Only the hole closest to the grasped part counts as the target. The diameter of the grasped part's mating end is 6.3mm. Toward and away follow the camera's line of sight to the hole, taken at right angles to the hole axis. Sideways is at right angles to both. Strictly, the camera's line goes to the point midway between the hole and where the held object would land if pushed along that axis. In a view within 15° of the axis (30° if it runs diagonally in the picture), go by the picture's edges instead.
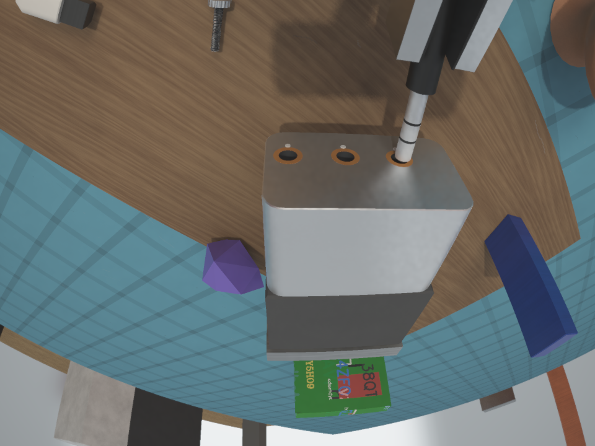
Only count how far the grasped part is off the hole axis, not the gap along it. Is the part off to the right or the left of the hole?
It's off to the right.
